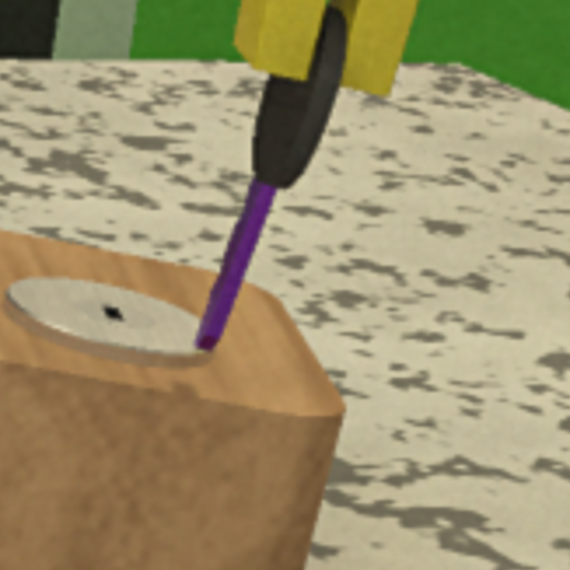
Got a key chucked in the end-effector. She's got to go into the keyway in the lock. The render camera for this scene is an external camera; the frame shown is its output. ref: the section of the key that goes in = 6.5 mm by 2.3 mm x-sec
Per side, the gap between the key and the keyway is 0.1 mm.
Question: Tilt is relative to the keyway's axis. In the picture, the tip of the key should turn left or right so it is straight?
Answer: right

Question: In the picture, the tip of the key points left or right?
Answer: left

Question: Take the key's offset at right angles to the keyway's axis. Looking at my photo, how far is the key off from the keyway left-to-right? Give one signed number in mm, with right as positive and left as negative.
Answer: +13.4 mm

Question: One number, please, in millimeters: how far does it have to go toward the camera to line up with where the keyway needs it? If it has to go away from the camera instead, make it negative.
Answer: -19.5 mm

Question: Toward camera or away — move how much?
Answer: 19.5 mm away from the camera.
